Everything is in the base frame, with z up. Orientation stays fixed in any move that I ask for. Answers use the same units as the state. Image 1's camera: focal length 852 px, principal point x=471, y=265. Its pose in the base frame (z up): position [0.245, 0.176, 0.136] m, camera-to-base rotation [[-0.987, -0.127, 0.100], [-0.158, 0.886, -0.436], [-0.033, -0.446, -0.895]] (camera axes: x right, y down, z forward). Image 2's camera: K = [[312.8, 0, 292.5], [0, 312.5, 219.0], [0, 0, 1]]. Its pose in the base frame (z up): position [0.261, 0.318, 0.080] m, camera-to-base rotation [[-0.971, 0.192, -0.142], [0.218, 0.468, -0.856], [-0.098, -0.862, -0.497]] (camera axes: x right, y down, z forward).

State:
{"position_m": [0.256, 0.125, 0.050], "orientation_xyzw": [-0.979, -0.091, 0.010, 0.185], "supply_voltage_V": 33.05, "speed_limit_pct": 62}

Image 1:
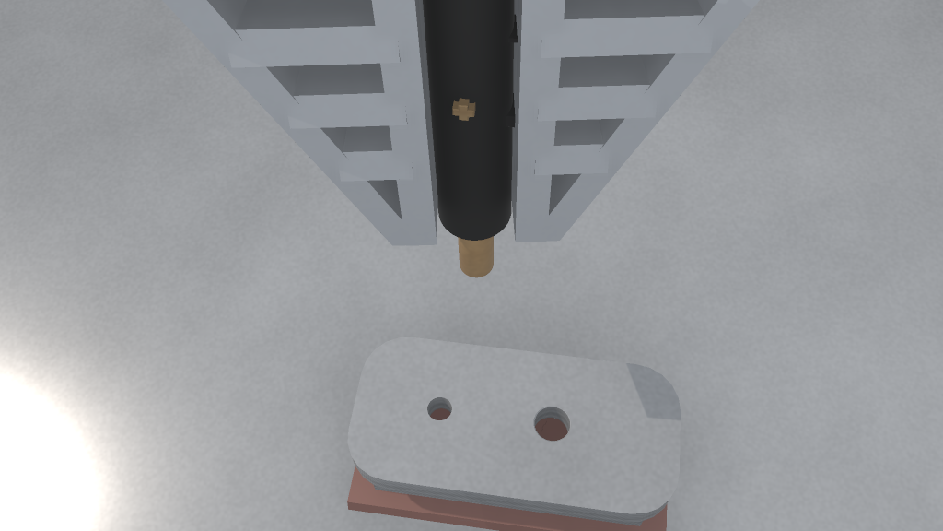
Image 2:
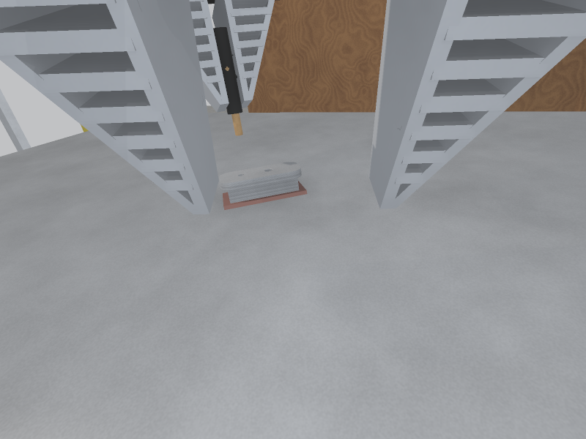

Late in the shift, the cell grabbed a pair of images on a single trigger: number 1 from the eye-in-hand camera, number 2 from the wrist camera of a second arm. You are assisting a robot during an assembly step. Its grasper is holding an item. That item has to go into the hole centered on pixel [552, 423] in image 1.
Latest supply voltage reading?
33.05 V

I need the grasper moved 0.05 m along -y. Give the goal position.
[0.256, 0.075, 0.050]
